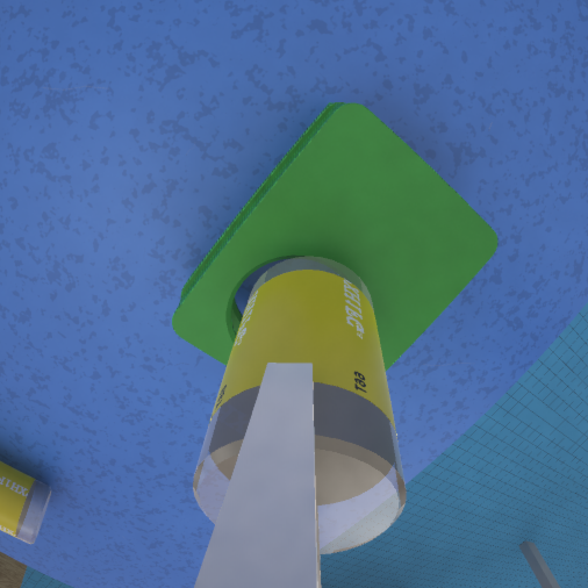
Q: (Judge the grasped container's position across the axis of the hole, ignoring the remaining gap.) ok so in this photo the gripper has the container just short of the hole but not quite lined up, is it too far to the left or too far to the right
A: too far to the right

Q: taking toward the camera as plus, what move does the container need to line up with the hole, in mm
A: -4.5 mm

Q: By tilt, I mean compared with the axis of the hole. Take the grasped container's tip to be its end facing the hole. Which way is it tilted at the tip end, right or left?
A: right
